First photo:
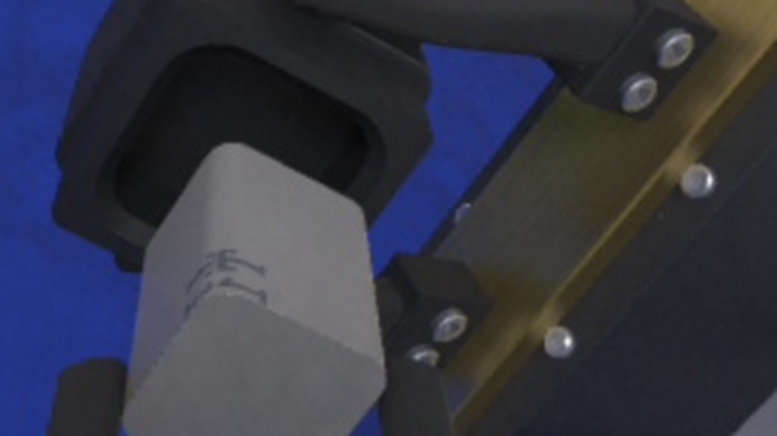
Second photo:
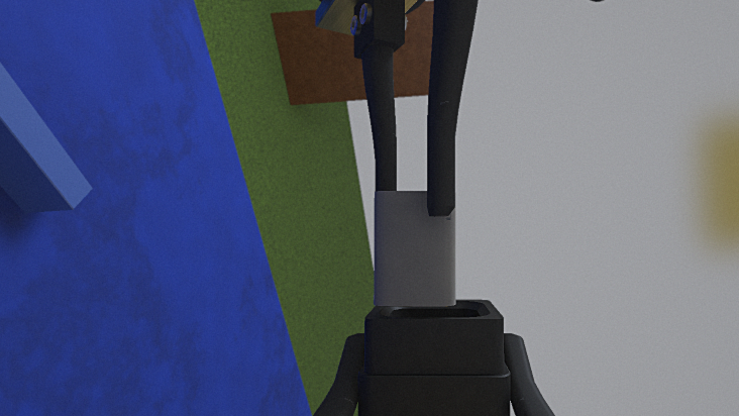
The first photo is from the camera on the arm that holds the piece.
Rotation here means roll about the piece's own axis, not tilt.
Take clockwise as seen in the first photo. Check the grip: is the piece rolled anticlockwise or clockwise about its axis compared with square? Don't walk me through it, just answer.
Clockwise
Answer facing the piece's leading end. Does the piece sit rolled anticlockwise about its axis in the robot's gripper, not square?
Yes
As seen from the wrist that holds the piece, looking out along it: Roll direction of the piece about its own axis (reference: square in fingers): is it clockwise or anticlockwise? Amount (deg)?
30 deg clockwise
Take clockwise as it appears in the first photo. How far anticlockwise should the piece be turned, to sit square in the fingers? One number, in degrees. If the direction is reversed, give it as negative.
30
